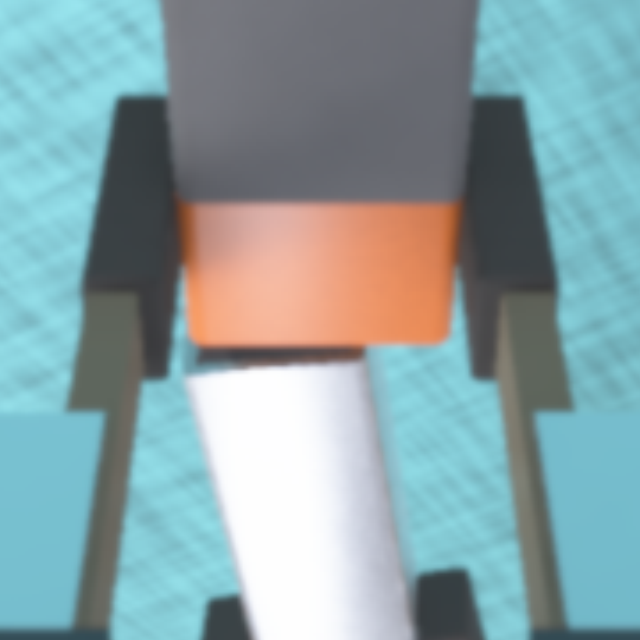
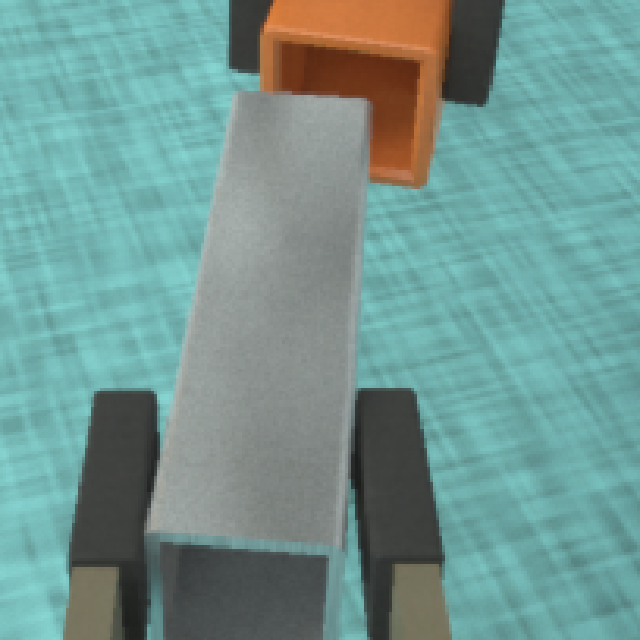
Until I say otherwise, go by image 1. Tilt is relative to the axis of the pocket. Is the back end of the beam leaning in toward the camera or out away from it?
toward
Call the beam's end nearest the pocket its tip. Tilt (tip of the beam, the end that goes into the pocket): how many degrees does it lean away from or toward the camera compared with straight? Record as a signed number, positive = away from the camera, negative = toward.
6.4°
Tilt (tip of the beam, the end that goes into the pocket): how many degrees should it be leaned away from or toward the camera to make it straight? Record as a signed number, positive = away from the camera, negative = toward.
-6.4°
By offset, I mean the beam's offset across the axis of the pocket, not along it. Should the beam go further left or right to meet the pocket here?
right
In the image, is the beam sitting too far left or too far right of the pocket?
Left
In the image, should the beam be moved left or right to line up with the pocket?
Right
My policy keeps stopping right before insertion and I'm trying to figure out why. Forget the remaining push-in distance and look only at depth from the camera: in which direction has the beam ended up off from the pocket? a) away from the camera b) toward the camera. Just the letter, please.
a
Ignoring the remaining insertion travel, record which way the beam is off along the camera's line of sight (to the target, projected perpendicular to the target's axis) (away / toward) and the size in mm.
Away, 0.8 mm
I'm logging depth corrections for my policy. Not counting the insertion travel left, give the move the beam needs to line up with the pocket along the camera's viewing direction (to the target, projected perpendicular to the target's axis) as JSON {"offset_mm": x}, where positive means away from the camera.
{"offset_mm": -0.8}
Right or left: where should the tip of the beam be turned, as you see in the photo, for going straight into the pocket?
right
